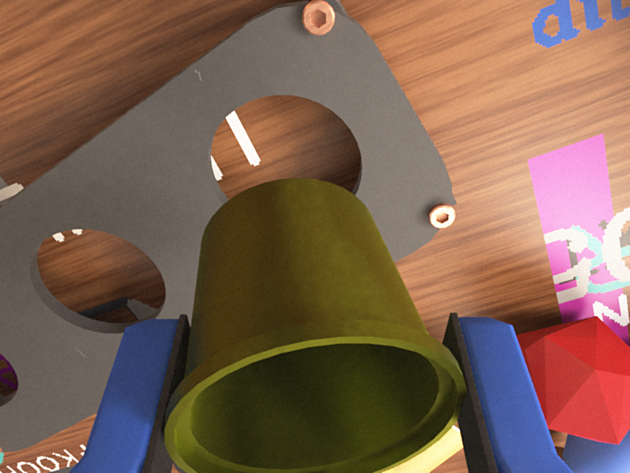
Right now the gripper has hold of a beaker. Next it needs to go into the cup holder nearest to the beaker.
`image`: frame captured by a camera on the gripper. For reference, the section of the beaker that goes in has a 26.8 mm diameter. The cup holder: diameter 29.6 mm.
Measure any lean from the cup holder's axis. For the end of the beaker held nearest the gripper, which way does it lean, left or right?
right
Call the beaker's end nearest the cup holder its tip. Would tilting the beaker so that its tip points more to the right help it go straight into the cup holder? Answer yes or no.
yes
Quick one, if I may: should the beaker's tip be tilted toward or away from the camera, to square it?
Away
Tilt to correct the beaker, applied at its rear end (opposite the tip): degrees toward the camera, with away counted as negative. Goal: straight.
8°
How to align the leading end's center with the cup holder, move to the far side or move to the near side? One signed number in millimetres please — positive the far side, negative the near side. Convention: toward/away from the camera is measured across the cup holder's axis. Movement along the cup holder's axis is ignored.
0
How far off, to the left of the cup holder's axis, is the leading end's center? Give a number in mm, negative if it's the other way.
-2
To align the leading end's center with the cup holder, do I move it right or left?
Left
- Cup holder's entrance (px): (285,170)
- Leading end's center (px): (290,249)
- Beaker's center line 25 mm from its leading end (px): (314,395)
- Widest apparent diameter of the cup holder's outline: 154 px
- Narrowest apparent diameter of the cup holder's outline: 138 px
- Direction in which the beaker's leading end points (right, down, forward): [-0.15, -0.67, 0.72]
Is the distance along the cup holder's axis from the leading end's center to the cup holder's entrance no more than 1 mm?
No
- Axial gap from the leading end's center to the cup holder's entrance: 25 mm
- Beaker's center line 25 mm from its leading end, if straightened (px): (279,376)
